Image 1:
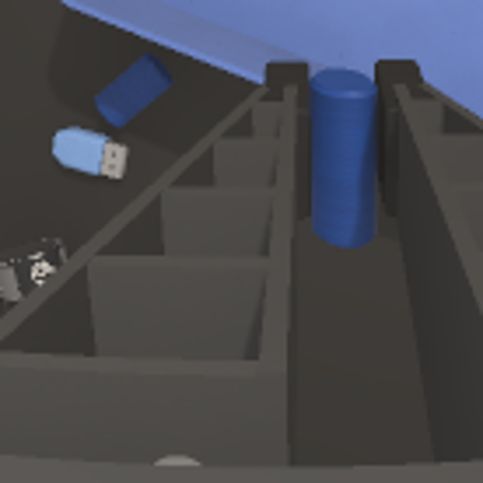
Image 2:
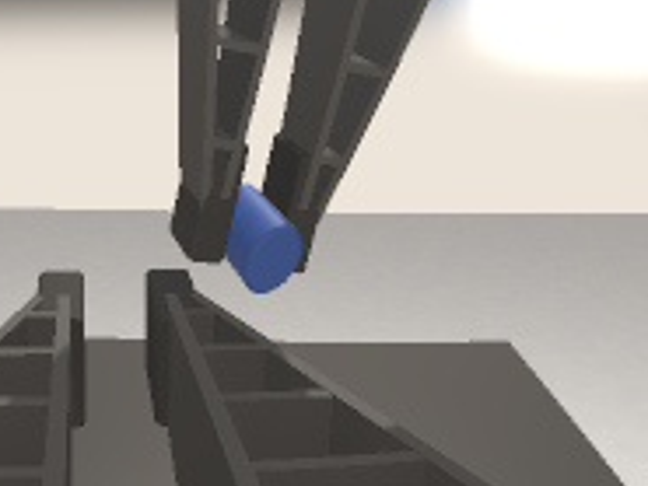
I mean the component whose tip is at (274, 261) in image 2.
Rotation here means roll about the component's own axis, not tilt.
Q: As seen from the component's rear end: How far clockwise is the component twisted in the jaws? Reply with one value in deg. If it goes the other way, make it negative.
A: -19

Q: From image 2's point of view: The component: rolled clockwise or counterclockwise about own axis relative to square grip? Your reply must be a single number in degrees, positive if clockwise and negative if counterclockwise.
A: 19

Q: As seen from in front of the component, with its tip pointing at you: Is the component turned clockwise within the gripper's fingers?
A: yes

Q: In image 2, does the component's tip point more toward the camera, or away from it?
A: toward
